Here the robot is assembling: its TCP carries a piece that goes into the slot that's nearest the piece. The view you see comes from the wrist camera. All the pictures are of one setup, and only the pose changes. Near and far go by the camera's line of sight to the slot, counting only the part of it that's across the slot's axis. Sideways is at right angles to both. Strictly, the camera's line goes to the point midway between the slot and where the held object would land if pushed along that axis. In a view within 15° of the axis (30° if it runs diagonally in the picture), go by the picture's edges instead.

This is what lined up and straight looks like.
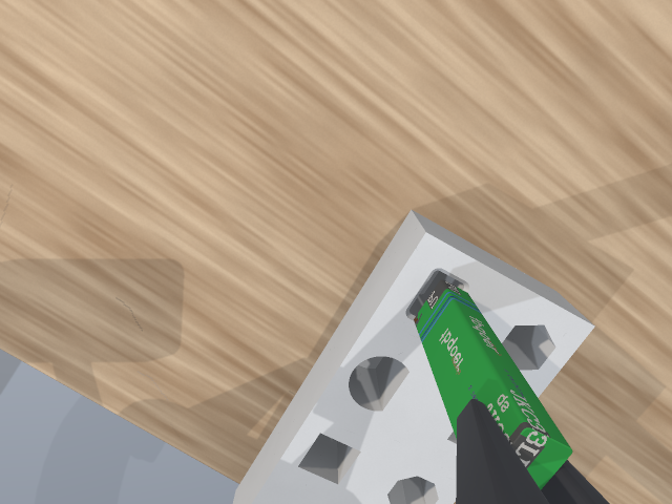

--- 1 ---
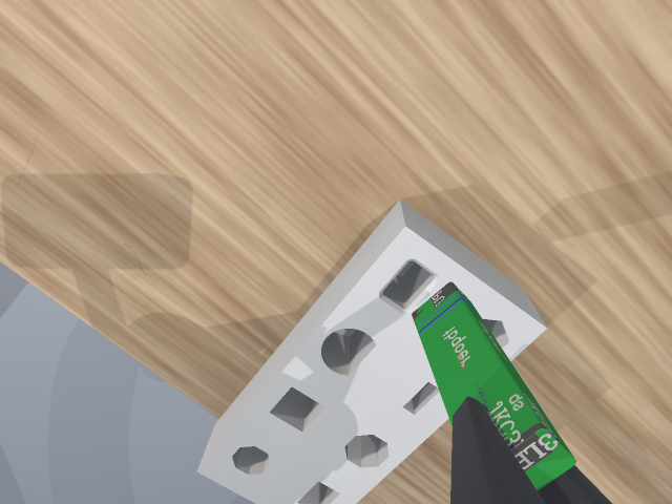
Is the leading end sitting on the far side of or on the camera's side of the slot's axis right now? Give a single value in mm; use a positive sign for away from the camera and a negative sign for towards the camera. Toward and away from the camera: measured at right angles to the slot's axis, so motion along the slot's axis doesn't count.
-2.9
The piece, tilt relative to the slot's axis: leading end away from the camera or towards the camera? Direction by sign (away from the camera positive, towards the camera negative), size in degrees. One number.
5
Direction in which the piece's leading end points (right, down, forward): [-0.01, -0.31, 0.95]
